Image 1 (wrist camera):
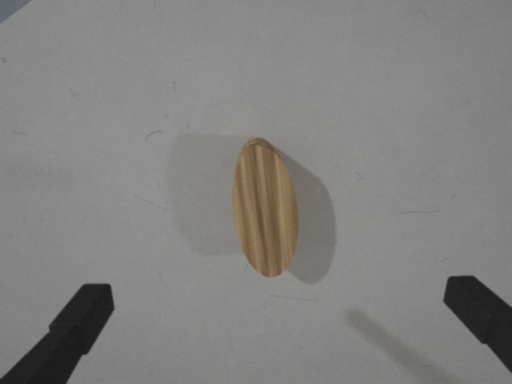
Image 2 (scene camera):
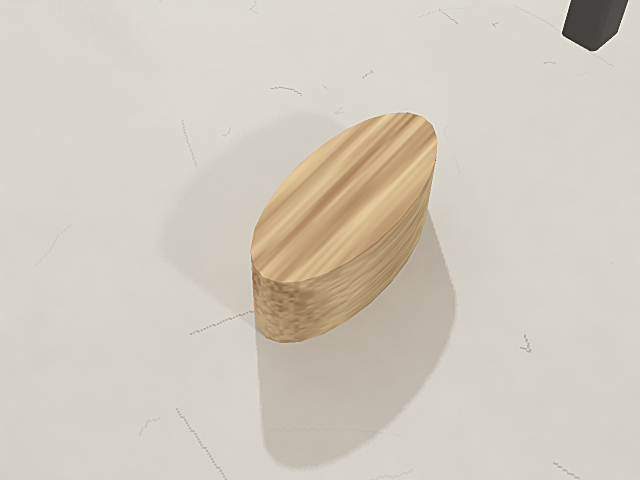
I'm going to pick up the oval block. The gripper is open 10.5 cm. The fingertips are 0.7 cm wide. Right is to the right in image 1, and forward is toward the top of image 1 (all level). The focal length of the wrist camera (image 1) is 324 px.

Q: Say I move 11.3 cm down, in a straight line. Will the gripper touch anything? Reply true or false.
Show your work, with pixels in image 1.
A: Path of the gripper's tip: (281, 292) to (263, 188)
Height above the table: 12.3 cm to 1.0 cm
Nothing is in the way.
Answer: false

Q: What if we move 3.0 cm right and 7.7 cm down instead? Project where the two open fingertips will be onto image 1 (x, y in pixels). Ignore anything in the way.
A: (225, 208) and (417, 205)

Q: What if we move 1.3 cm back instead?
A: (119, 331) and (437, 323)

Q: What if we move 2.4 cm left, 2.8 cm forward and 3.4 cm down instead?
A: (75, 181) and (347, 177)

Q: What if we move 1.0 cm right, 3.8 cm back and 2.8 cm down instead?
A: (174, 331) and (413, 325)

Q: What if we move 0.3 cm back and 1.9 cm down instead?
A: (134, 272) and (413, 266)

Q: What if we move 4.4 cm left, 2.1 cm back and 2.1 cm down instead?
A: (27, 312) and (294, 305)

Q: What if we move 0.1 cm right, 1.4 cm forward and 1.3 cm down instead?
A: (126, 237) and (431, 232)
